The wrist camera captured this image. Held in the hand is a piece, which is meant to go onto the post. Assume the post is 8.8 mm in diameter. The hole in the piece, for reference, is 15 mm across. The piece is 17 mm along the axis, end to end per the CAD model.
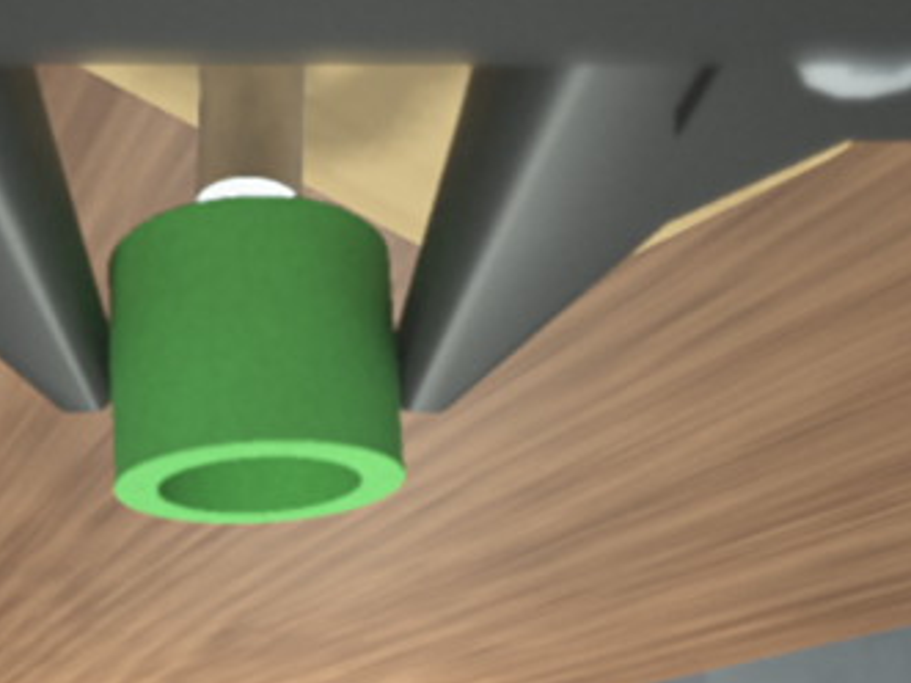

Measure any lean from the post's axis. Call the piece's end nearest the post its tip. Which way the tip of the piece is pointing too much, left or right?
It points too much to the left.

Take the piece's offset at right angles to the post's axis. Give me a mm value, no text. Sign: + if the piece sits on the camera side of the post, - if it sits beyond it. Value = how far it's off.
6.3

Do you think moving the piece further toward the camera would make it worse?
Yes

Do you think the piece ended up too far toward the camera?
Yes

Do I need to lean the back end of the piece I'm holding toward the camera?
Yes.

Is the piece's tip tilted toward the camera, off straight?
Yes.

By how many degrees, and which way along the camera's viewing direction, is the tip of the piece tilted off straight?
5° toward the camera
